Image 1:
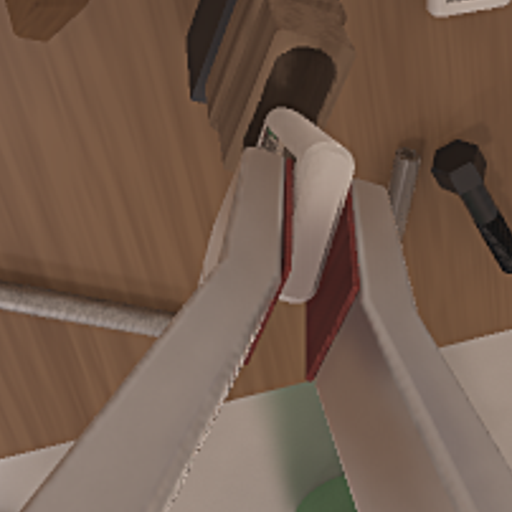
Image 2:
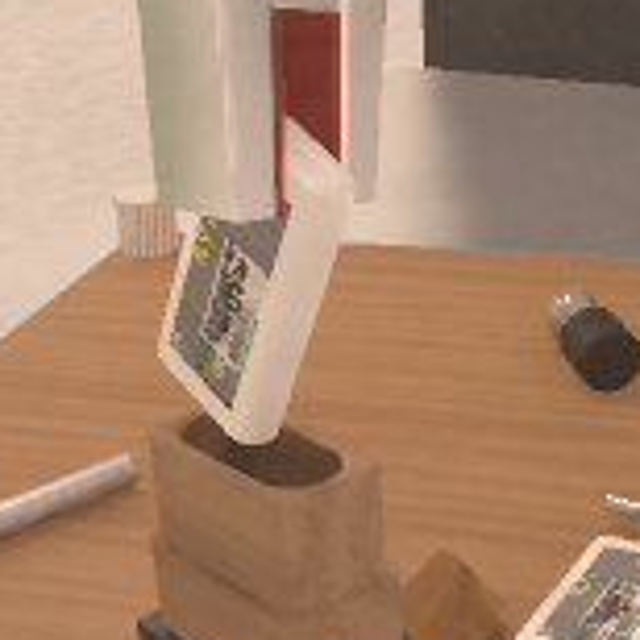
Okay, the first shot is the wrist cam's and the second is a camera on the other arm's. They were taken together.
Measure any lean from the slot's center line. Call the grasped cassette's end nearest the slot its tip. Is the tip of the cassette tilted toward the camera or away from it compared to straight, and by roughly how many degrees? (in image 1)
Away from the camera, 22°
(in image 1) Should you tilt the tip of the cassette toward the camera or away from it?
toward
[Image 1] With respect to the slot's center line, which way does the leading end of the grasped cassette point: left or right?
Left
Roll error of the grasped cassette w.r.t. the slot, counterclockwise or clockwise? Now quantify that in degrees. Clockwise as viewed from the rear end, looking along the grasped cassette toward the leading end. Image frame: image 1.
Clockwise, 1°
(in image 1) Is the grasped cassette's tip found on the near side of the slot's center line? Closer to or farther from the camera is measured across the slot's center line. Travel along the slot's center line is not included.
No
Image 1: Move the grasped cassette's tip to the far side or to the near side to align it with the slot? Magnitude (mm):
Near side, 9.5 mm
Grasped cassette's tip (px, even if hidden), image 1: (270, 166)
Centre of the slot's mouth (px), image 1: (288, 111)
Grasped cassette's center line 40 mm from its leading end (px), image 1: (303, 212)
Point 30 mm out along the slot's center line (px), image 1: (312, 193)
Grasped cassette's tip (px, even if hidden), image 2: (215, 395)
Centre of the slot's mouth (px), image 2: (260, 446)
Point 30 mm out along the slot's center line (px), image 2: (241, 262)
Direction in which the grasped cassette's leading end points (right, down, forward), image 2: [-0.27, 0.70, 0.66]
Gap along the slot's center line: 4.7 mm
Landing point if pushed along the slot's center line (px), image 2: (218, 422)
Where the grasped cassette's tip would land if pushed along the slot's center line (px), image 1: (268, 154)
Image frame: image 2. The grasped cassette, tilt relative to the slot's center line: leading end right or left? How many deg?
Left, 18°
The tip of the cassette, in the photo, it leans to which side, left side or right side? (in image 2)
left
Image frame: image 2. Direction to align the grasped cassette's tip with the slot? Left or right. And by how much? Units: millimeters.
Right, 6.2 mm
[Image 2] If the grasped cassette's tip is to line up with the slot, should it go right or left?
Right
